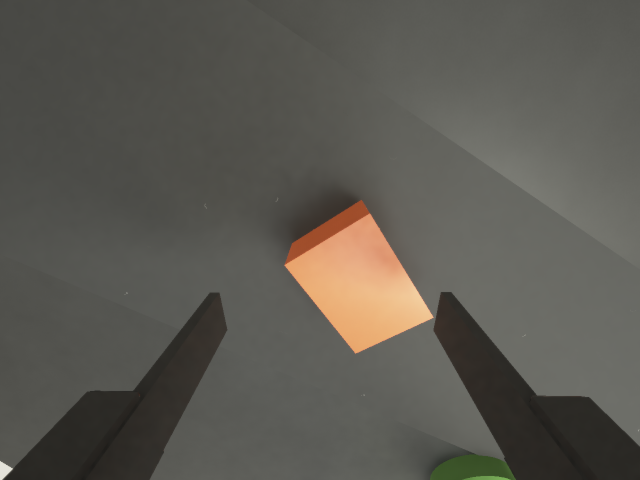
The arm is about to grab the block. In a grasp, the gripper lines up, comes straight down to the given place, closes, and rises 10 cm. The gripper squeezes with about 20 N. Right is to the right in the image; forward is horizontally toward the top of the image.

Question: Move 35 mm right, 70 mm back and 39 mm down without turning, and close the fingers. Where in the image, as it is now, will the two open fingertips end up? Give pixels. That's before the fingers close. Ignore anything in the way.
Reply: (303, 352) and (444, 353)

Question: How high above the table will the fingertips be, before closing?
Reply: 19 mm

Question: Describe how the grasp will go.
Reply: The fingers miss it, and close on air.
